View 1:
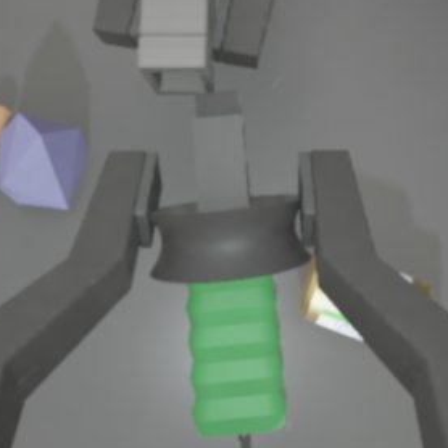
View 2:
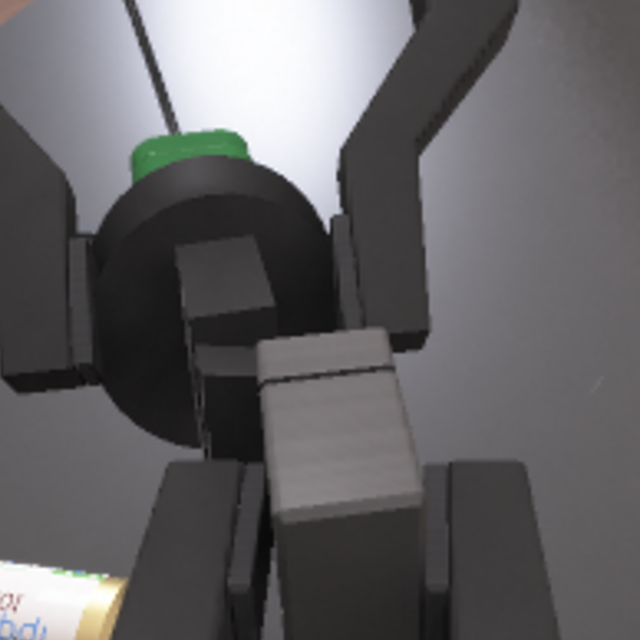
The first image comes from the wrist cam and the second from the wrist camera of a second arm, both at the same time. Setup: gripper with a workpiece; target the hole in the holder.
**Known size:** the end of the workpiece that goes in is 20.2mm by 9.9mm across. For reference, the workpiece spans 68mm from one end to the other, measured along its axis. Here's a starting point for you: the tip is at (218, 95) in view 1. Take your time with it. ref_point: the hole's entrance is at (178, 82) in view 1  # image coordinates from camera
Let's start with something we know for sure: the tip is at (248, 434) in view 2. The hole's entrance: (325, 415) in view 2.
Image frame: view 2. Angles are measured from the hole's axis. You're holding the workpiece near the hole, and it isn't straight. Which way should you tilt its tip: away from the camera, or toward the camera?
away
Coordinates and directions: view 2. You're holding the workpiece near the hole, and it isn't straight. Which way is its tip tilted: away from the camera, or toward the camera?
toward
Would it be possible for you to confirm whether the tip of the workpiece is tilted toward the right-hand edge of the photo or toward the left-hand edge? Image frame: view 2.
It is tilted toward the right-hand edge.
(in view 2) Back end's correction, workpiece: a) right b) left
a
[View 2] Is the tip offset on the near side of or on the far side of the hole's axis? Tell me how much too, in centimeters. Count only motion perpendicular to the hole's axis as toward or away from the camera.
Far side, 0.3 cm
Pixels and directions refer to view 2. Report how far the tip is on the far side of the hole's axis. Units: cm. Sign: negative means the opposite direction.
0.3
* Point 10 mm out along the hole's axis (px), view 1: (176, 124)
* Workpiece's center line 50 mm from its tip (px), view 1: (235, 319)
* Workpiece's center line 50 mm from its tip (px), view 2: (205, 247)
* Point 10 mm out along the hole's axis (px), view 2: (316, 361)
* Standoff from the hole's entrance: 0.2 cm
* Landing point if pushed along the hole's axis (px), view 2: (249, 447)
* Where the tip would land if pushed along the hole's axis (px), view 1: (218, 86)
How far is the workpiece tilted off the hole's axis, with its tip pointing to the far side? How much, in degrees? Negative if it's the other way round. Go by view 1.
-7
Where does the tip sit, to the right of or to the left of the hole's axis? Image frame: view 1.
Right
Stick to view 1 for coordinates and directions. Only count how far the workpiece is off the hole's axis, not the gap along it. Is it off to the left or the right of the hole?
right
